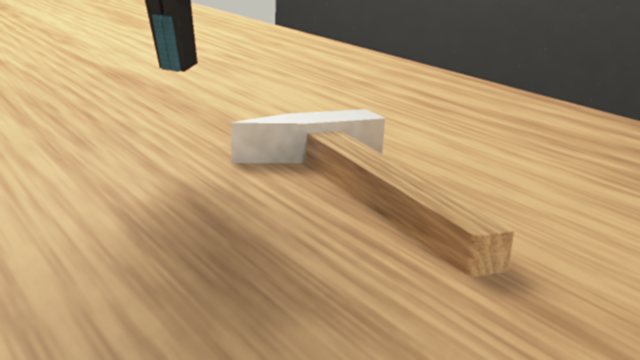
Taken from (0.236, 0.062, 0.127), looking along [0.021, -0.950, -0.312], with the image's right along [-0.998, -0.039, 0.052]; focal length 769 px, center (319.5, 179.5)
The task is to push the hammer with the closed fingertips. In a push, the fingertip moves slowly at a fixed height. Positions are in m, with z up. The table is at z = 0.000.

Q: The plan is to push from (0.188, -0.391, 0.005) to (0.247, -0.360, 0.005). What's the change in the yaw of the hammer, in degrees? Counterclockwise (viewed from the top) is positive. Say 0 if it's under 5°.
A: 0
